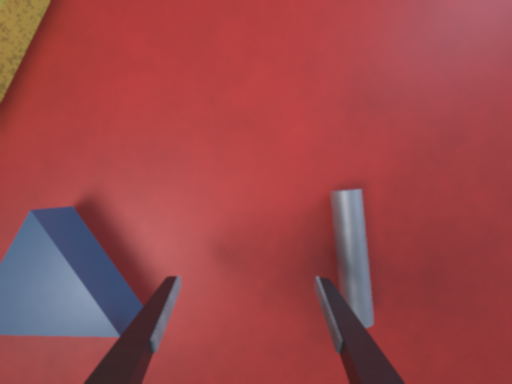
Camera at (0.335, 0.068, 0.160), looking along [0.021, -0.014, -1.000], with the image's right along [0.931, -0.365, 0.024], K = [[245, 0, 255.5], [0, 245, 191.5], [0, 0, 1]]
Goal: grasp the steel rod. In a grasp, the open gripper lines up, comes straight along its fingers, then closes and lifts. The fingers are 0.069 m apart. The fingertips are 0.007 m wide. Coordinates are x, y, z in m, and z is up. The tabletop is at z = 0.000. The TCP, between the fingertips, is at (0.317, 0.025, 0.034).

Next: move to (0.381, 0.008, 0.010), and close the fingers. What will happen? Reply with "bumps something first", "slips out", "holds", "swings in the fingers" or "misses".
holds

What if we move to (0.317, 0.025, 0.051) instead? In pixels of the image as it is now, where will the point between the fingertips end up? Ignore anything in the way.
(248, 295)
